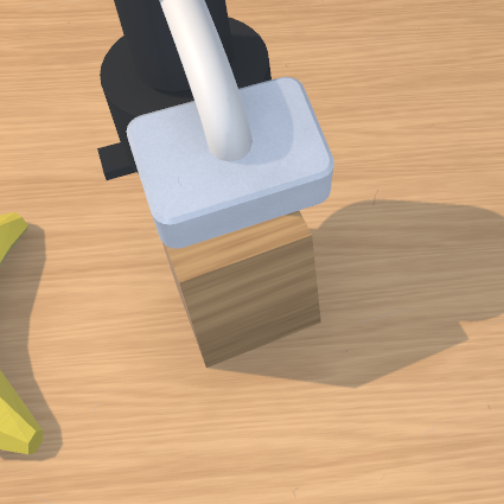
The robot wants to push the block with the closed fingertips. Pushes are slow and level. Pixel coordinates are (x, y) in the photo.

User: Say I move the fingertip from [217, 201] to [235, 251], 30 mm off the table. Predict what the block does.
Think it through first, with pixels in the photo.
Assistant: In the photo, it goes mostly down.
The center of mass is at [238, 262]. Projected to the push's height, it's at [239, 267].
The push's line passes through the center of mass.
Pushing down, through the center of mass, slides it with almost no turn.
Answer: It slides along with almost no turn.
